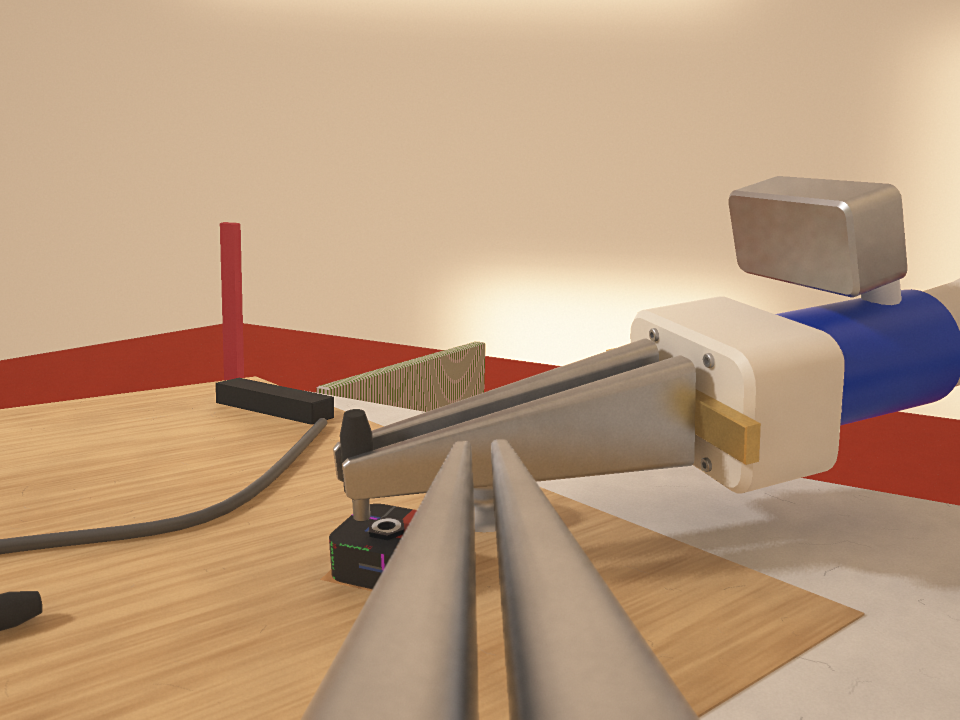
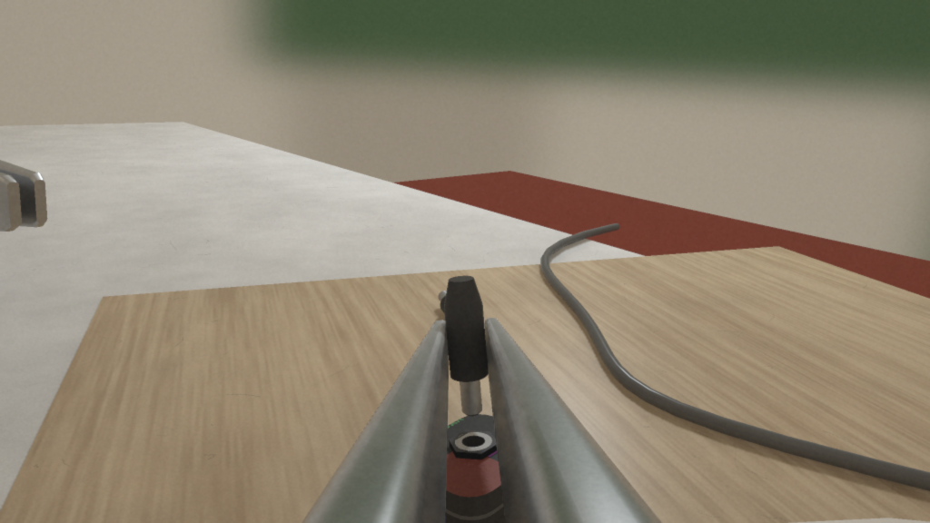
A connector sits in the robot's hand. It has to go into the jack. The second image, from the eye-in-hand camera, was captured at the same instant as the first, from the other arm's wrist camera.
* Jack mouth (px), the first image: (386, 525)
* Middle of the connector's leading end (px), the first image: (362, 519)
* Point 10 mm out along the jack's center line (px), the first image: (384, 498)
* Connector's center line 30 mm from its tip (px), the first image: (356, 434)
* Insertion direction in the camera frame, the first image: [0.02, 0.95, 0.31]
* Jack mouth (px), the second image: (473, 441)
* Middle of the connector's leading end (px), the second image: (472, 413)
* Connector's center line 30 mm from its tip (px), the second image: (463, 305)
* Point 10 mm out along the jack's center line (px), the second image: (471, 405)
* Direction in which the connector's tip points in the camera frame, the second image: [0.08, 0.98, 0.20]
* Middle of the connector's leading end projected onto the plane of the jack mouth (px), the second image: (473, 426)
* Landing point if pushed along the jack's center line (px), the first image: (362, 530)
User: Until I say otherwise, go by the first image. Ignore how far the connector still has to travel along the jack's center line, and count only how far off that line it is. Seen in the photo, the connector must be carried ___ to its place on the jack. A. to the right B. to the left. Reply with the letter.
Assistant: A
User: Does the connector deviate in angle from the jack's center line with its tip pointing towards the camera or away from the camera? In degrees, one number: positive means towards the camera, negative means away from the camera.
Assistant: -2
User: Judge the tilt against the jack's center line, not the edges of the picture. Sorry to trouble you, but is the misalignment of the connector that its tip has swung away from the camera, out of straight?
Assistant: Yes
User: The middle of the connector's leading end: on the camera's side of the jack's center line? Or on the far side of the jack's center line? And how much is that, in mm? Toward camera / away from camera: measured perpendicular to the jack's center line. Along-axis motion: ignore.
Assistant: Camera's side, 1.7 mm
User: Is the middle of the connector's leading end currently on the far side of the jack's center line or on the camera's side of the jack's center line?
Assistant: Camera's side
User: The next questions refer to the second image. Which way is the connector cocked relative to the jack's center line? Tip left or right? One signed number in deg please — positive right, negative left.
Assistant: 2
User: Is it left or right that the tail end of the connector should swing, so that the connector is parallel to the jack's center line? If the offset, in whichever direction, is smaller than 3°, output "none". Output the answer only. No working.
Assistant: none
